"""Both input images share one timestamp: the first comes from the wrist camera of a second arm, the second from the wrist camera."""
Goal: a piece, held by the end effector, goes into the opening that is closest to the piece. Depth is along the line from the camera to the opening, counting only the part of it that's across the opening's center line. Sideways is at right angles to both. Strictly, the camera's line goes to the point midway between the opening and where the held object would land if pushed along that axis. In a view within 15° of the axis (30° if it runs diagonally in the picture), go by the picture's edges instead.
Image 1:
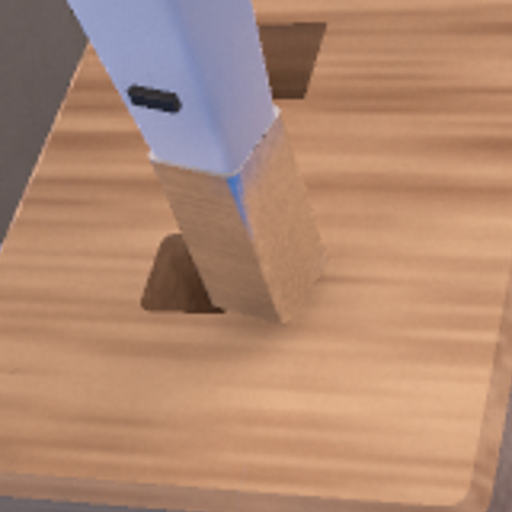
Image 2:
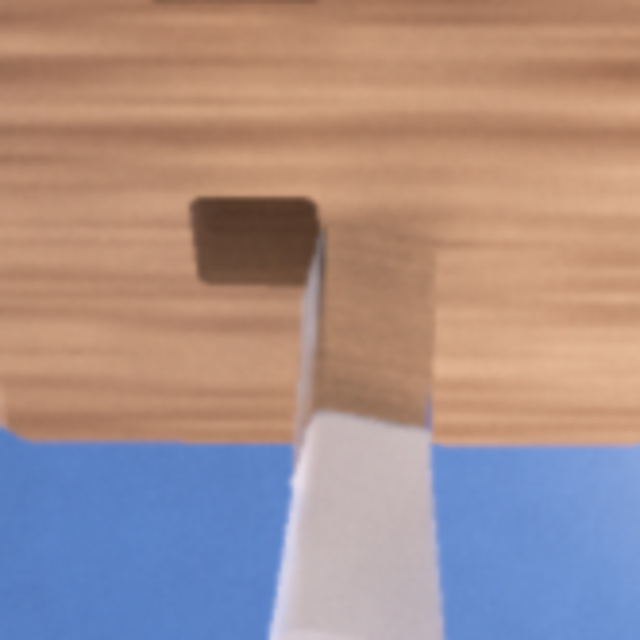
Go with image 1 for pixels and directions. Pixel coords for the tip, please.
(270, 282)
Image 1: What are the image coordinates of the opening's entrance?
(196, 272)
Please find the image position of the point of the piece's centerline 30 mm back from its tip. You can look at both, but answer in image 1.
(182, 49)
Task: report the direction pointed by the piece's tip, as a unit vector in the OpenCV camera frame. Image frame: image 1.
[0.17, 0.61, 0.78]
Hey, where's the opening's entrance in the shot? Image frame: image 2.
(256, 241)
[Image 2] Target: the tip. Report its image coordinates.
(369, 272)
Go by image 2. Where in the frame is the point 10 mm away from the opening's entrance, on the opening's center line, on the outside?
(250, 336)
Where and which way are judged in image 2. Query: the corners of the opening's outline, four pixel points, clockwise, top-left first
(187, 195), (317, 196), (323, 286), (198, 285)
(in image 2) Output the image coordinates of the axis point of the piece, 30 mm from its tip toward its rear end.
(357, 555)
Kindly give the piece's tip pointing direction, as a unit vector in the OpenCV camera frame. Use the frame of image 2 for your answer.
[0.02, -0.83, 0.56]
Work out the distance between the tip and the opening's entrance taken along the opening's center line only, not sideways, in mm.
1.4 mm
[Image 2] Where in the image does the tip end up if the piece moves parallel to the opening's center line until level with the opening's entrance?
(370, 259)
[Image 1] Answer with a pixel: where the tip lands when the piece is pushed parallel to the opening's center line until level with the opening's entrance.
(273, 291)
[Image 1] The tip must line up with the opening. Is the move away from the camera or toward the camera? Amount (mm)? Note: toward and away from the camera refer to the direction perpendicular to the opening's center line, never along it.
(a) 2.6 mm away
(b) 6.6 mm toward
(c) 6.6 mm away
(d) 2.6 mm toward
c
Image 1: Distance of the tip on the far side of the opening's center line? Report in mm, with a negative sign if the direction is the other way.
-6.6
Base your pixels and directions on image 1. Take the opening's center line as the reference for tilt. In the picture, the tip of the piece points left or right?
left
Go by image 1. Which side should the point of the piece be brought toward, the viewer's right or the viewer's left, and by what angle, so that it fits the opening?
The viewer's right, 2°
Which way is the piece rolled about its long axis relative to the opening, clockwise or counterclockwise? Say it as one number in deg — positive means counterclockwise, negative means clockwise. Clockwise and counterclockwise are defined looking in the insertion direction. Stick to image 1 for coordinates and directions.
-14
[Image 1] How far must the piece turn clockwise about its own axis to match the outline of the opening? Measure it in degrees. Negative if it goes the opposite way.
-14
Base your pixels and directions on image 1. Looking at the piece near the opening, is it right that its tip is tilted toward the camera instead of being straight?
Yes
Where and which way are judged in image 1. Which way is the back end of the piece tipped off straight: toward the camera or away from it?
The back end is tipped away from the camera.
